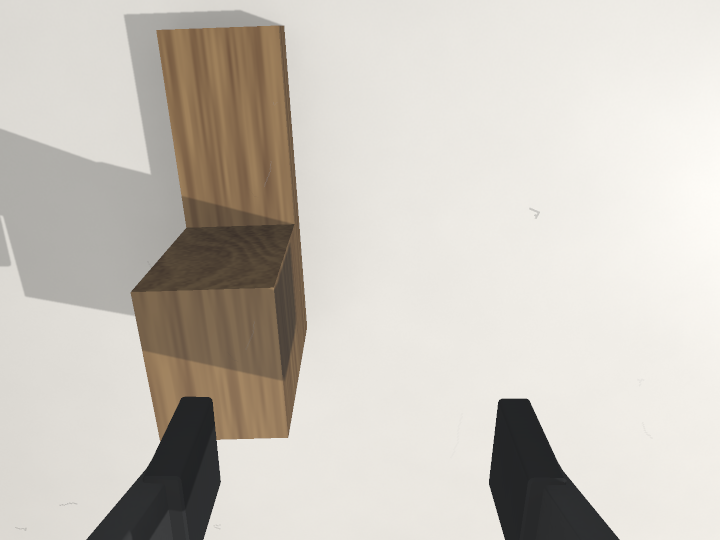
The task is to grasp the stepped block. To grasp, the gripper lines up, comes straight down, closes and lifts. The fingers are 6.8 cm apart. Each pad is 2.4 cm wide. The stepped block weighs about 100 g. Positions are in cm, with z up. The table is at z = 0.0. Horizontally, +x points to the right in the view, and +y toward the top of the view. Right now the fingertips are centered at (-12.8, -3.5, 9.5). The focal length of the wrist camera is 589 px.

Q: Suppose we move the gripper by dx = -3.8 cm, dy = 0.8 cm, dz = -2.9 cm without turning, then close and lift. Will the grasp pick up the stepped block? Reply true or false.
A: true

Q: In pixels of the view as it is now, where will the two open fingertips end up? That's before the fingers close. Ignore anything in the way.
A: (104, 353) and (341, 354)
